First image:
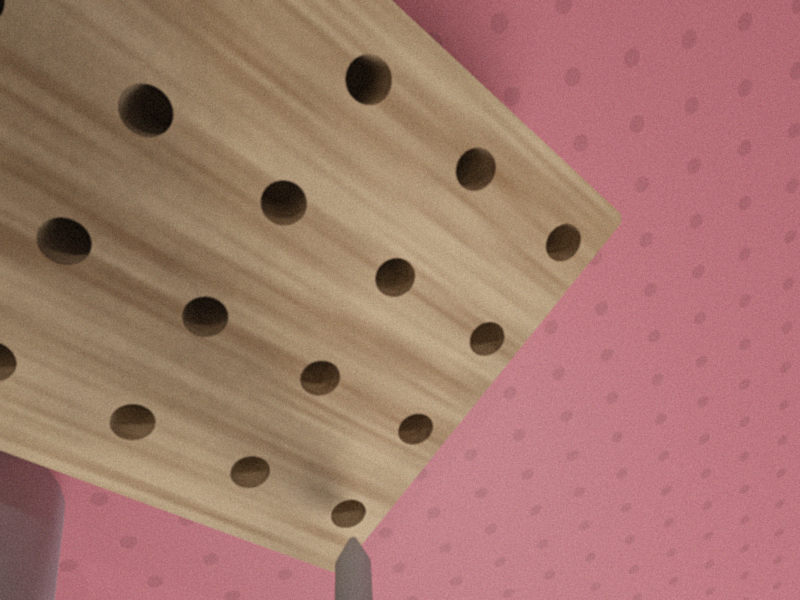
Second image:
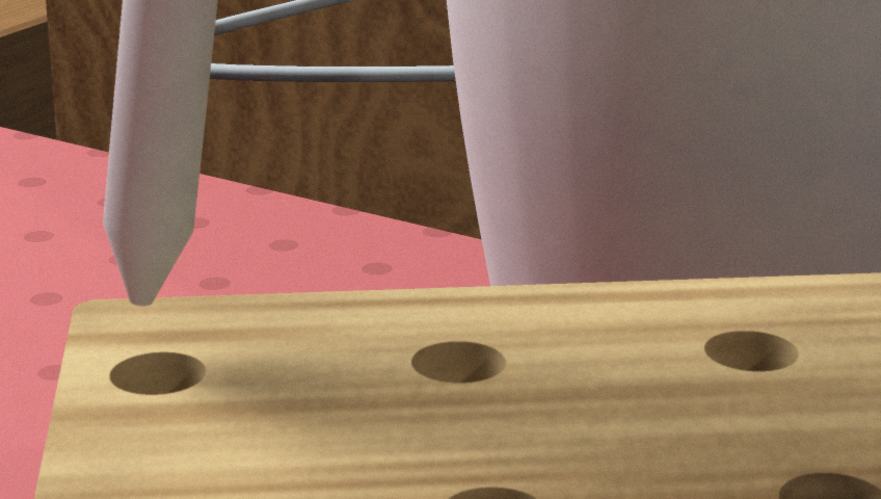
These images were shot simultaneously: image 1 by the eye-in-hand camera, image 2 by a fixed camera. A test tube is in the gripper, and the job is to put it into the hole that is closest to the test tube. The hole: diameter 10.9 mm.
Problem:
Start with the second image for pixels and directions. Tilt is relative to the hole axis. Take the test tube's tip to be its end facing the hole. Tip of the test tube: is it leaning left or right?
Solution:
Left.

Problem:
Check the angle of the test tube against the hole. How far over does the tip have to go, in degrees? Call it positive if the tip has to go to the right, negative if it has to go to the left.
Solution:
+8°

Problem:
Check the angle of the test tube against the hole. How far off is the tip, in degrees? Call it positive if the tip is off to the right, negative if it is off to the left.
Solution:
-8°

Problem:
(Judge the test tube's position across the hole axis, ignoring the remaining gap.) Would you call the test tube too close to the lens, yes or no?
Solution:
No

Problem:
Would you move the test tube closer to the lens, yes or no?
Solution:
Yes

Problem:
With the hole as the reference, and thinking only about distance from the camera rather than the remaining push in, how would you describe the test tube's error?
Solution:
Further from the camera than the target

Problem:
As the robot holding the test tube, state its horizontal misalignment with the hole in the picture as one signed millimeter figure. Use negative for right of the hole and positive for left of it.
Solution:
+1.4 mm

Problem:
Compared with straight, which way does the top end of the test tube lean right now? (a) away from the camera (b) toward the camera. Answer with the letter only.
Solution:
a
